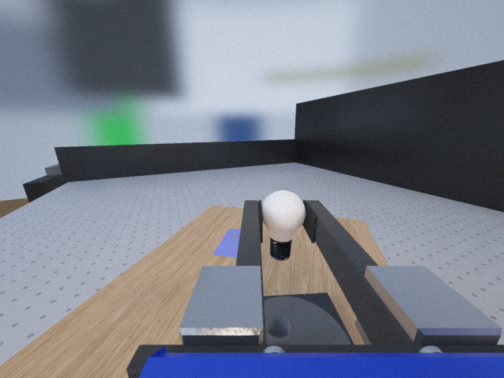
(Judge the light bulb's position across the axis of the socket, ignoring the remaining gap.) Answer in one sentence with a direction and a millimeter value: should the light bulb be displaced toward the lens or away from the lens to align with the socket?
It should be displaced 32 mm toward the lens.

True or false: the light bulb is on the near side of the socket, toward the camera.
False

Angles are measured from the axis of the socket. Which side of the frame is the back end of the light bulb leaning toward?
Right

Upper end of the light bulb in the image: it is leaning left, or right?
right
